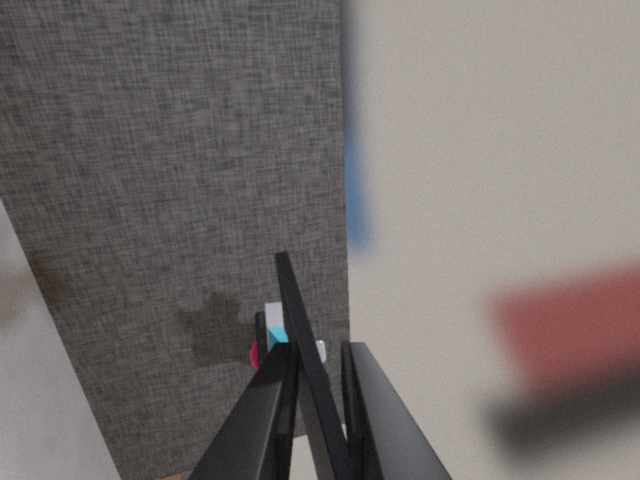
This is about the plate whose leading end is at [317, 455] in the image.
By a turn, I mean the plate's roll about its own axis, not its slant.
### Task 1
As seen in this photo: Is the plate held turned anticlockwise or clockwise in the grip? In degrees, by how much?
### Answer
16.0 deg anticlockwise
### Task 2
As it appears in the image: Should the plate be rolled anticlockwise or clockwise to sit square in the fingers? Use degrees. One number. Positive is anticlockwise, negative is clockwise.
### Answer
-16.0
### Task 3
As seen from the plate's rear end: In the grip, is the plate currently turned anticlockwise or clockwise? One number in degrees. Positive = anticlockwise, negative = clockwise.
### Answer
16.0
